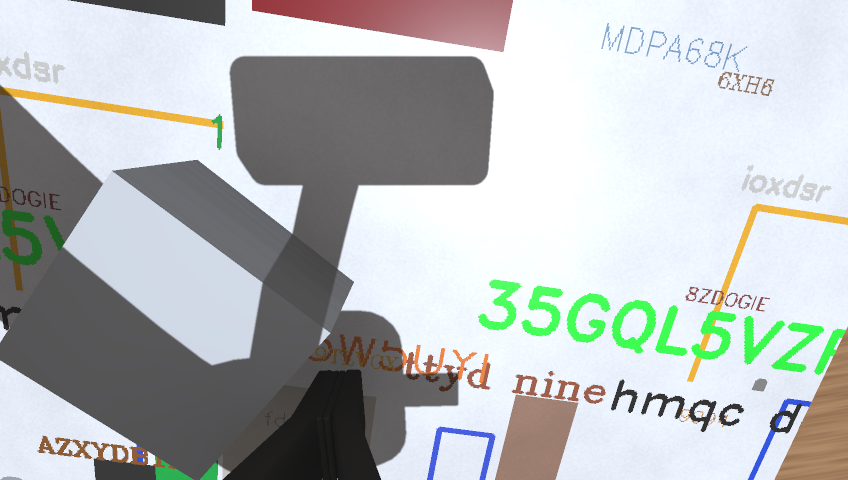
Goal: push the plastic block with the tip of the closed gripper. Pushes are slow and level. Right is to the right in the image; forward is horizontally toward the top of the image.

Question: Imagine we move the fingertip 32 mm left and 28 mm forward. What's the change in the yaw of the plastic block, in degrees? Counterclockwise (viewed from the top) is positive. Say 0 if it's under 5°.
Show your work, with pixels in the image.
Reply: The push goes from (342, 399) to (218, 311).
In the image, it goes mostly left.
The center of mass is at (197, 313). Projected to the push's height, it's at (210, 303).
The push's line passes through the center of mass.
Pushing left, through the center of mass, slides it with almost no turn.
Answer: 0

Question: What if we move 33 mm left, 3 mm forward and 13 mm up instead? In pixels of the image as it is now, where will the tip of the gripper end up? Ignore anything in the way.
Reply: (203, 420)
